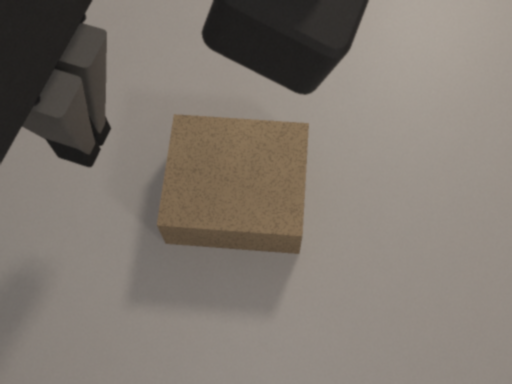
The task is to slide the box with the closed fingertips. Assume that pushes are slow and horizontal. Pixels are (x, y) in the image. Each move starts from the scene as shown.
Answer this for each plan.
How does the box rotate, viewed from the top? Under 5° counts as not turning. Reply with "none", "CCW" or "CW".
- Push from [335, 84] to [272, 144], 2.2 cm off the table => CW
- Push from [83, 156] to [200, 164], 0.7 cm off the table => CW
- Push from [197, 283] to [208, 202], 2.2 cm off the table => CW
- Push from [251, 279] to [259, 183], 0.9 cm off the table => CCW
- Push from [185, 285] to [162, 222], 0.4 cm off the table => CW
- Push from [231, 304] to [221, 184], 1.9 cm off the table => CW
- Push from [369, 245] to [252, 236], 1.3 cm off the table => CW
